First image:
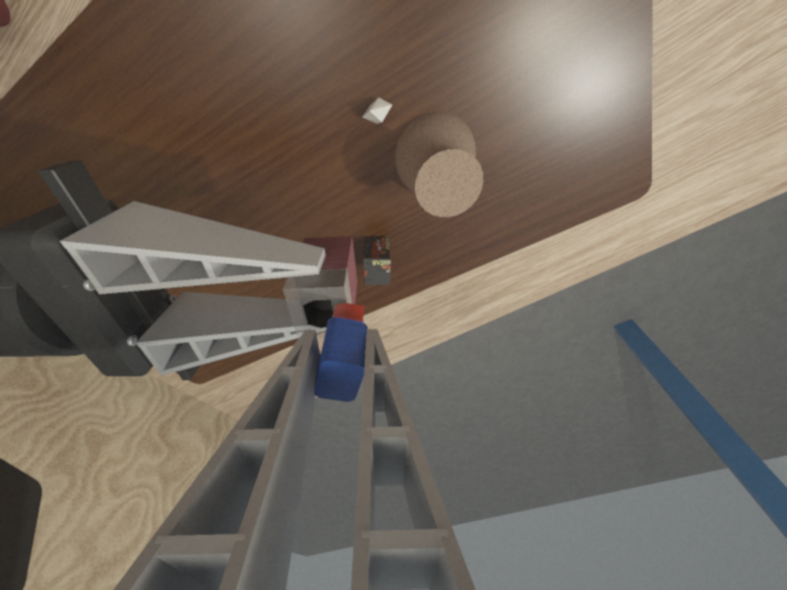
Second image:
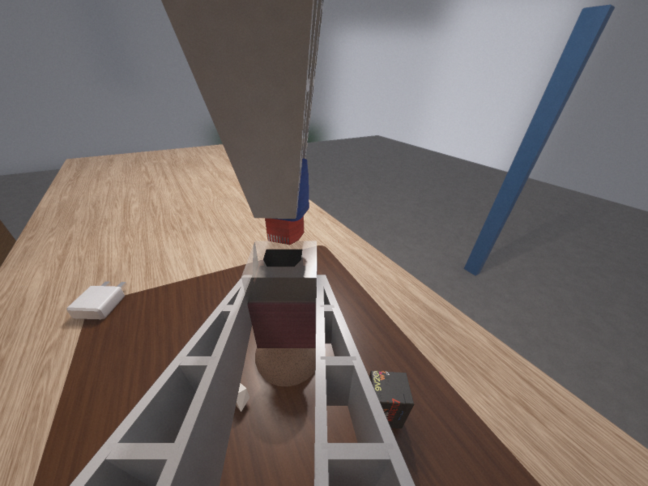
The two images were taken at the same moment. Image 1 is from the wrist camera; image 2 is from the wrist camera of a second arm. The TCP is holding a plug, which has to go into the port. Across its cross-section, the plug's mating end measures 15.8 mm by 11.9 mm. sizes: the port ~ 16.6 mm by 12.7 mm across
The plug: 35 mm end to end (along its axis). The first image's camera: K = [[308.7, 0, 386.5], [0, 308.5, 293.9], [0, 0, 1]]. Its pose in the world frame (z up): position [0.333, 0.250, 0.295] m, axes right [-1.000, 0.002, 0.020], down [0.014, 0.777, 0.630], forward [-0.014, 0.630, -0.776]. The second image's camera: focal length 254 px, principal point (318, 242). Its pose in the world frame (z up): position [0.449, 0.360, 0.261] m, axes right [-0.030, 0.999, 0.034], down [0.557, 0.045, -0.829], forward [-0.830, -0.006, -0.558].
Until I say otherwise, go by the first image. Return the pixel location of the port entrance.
(319, 314)
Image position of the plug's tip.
(347, 316)
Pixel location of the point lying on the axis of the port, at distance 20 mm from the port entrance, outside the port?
(311, 347)
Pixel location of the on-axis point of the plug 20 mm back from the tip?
(342, 350)
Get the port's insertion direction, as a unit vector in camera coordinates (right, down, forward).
[-0.02, -0.60, 0.80]
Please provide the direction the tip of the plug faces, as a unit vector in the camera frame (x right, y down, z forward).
[-0.02, -0.60, 0.80]
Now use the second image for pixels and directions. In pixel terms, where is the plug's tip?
(284, 236)
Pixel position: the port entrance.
(282, 257)
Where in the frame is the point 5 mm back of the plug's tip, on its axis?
(283, 227)
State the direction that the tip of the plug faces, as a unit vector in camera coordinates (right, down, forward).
[0.00, 0.83, 0.56]
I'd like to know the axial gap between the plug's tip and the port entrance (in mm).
2.7
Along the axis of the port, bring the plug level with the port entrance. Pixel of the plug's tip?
(284, 241)
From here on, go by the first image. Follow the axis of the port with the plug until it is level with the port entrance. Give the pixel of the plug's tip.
(347, 312)
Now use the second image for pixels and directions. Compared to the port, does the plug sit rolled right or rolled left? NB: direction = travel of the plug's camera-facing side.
Left
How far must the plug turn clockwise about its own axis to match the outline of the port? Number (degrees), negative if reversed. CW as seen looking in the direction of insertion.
-17
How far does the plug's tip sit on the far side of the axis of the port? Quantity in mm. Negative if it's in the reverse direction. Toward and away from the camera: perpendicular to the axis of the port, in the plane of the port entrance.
12.6
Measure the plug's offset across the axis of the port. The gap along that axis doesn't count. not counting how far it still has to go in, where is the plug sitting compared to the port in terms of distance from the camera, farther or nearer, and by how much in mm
farther, 12.6 mm
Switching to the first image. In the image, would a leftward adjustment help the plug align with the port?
Yes
